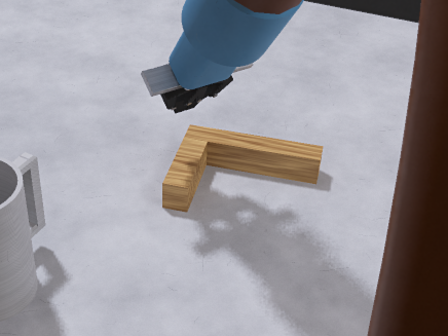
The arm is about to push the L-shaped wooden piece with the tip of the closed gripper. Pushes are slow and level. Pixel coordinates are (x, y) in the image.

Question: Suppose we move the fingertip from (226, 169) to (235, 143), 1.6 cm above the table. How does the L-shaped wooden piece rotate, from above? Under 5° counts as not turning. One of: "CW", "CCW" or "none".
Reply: none
